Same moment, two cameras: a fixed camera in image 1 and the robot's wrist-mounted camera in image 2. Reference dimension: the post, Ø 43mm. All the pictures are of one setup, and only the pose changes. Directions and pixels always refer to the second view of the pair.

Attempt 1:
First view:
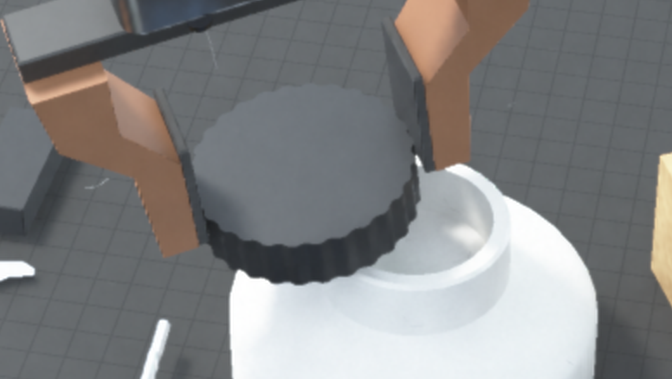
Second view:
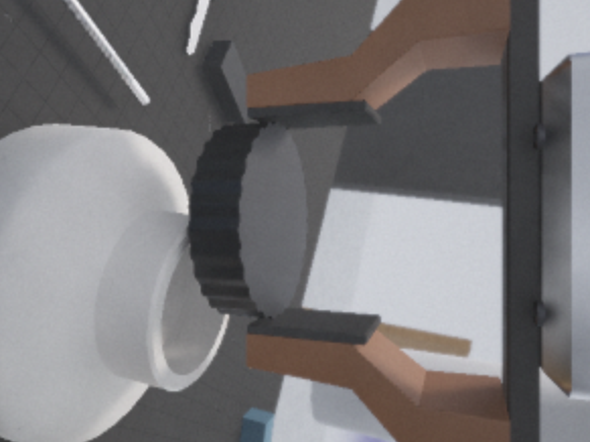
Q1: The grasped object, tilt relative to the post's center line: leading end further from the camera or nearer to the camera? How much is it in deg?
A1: 2.2° further
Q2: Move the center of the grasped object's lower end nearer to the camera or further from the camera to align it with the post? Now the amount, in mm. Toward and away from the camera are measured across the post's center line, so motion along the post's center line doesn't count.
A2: 5.4 mm nearer
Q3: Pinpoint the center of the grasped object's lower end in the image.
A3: (235, 219)
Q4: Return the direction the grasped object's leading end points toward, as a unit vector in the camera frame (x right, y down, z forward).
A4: [-0.93, 0.00, 0.36]

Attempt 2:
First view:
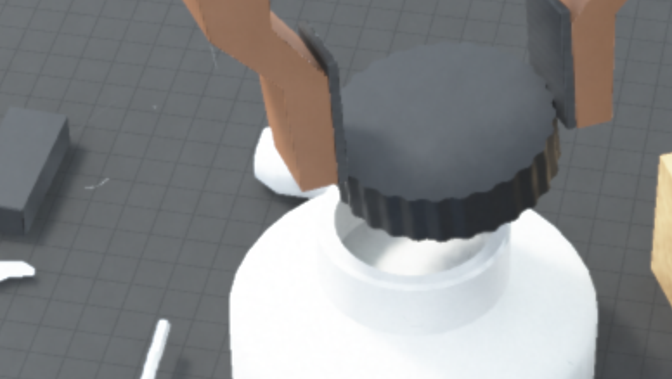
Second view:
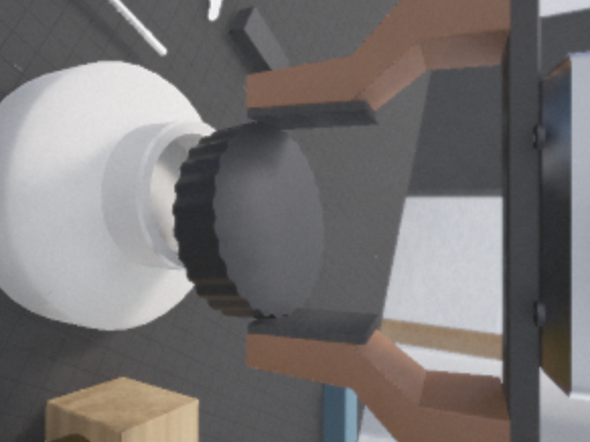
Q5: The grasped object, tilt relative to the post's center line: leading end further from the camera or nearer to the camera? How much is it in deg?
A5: 0.2° nearer
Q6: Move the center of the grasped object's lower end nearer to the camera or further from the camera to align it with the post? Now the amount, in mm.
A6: 0.1 mm further
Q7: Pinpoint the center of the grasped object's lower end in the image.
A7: (239, 222)
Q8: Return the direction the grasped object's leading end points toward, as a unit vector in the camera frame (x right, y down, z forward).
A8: [-0.82, 0.12, 0.55]

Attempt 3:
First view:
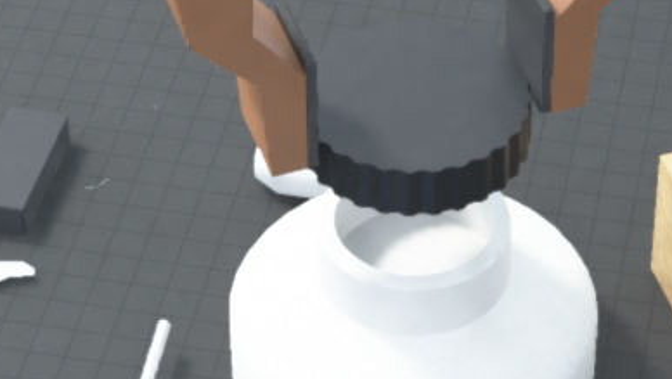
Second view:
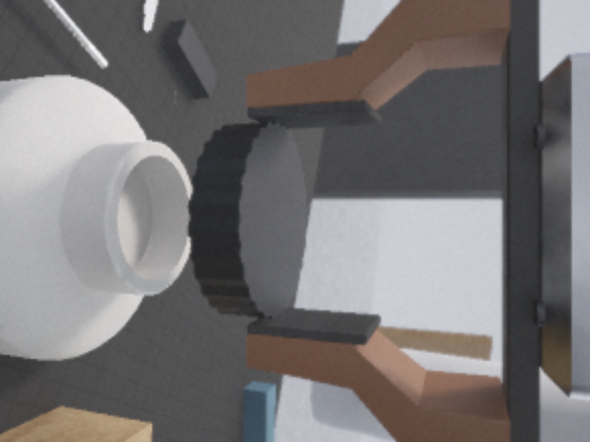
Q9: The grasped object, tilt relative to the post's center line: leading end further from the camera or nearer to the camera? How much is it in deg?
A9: 0.0°
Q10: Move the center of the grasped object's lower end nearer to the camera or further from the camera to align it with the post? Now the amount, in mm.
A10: 0.0 mm
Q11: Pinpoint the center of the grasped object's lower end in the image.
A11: (235, 219)
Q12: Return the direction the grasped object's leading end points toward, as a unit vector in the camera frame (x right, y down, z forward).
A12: [-0.93, 0.00, 0.36]

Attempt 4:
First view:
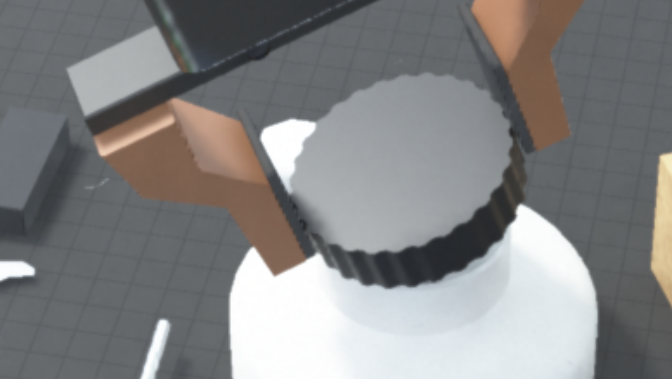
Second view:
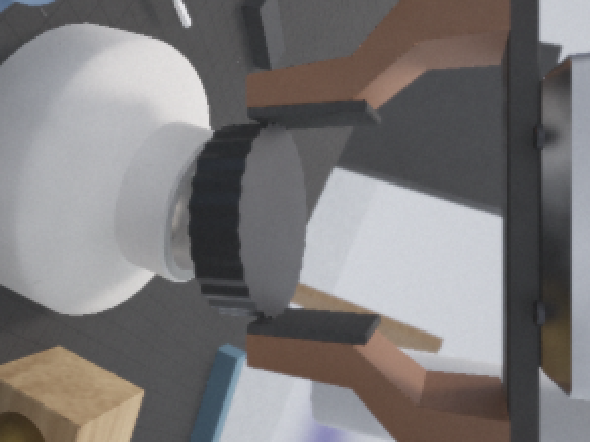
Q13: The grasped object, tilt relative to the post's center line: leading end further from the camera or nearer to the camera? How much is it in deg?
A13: 4.0° further
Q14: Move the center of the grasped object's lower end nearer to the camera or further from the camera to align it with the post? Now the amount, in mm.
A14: 3.8 mm further
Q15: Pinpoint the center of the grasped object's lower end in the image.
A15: (235, 219)
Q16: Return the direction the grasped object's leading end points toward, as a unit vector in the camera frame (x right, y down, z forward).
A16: [-0.93, 0.00, 0.36]

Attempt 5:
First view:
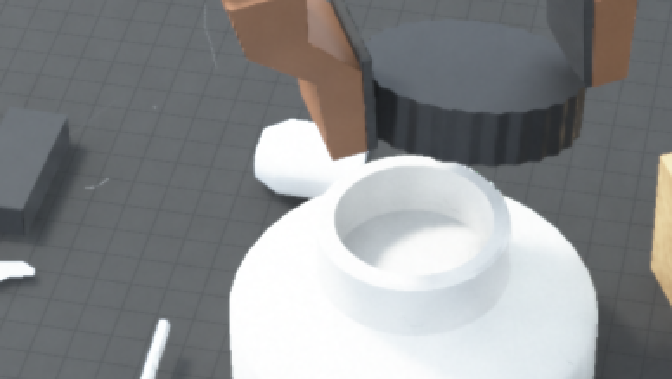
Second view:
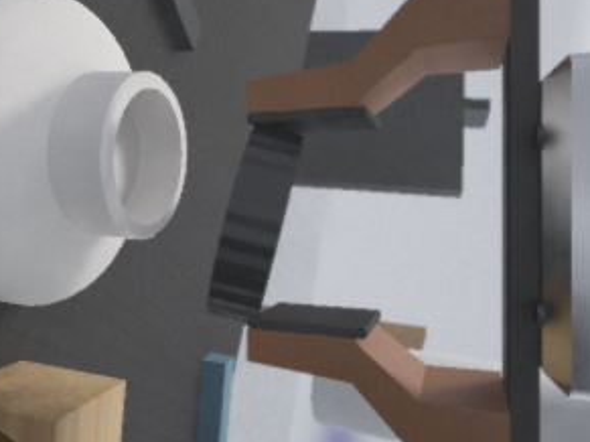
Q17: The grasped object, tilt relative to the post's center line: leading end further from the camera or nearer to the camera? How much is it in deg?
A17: 13.9° nearer
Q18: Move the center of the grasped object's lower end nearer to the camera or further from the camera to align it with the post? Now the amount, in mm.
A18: 5.3 mm nearer
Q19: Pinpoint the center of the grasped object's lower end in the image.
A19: (233, 218)
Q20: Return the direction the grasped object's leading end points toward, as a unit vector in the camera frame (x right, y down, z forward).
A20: [-0.97, -0.24, 0.01]
